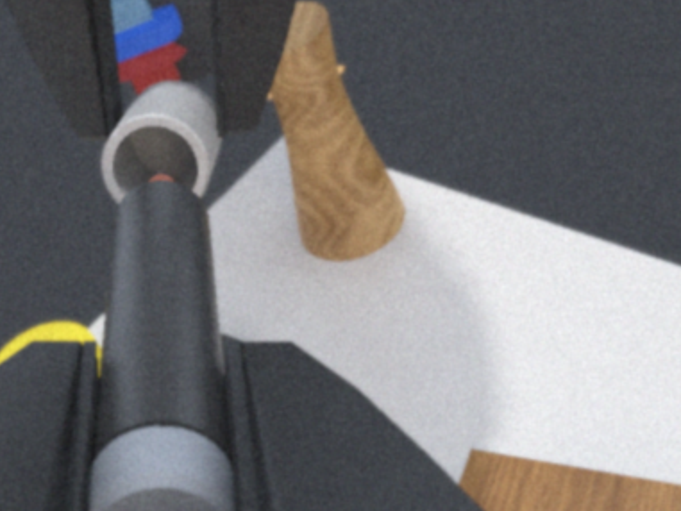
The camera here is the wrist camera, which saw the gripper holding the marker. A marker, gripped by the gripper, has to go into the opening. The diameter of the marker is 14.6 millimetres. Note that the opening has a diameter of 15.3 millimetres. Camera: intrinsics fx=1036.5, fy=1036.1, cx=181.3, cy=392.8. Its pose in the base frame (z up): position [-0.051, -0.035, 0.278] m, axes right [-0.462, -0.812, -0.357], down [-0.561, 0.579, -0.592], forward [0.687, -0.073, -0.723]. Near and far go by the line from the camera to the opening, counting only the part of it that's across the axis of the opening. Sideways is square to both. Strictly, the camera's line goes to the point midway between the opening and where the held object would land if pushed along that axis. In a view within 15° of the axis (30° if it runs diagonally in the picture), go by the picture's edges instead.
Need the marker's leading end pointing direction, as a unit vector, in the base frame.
[0.89, -0.37, -0.27]
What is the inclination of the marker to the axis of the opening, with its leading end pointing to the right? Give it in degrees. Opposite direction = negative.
-9
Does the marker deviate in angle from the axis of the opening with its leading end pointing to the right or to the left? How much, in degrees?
left, 9°
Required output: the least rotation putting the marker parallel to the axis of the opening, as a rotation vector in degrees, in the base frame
[1, 7, -5]
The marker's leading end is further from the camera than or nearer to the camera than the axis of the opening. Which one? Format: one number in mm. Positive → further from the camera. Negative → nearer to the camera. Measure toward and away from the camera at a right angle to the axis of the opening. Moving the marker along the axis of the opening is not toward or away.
-2
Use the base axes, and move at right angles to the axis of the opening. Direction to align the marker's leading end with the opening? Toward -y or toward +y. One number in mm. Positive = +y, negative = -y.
3
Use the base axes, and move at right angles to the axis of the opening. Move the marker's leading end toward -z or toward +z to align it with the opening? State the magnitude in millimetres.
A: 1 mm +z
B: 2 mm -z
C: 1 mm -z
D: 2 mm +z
C
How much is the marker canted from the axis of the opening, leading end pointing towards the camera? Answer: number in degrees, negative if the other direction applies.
1
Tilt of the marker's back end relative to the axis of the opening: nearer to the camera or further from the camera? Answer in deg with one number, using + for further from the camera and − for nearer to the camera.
1
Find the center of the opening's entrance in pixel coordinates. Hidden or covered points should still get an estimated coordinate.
(155,169)
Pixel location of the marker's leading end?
(161,175)
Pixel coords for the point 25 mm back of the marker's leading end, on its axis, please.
(161,238)
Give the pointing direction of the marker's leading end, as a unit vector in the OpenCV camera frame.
[-0.02, -0.55, 0.84]
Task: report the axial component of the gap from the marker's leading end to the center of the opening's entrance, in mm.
9 mm
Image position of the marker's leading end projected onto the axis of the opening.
(147,184)
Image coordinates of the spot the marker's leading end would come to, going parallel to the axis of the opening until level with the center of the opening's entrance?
(168,160)
